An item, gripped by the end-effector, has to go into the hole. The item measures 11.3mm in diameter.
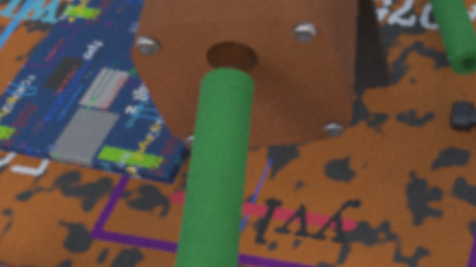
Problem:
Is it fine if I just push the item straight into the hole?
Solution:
Yes. It's lined up and straight, so slide it straight in.
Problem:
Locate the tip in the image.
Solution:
(228, 84)
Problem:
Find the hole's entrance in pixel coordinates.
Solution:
(232, 58)
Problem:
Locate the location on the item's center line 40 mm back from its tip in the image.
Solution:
(208, 245)
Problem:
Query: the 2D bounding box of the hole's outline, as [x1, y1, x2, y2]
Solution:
[206, 41, 258, 74]
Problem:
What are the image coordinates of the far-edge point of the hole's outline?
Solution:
(229, 73)
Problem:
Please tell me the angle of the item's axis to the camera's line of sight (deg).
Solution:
51.3°
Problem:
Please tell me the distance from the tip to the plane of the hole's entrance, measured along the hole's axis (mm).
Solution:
8 mm
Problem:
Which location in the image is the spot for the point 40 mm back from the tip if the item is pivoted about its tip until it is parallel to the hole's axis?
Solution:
(201, 245)
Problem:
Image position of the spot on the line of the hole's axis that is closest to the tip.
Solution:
(228, 84)
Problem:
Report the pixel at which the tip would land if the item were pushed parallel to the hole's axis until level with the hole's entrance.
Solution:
(232, 58)
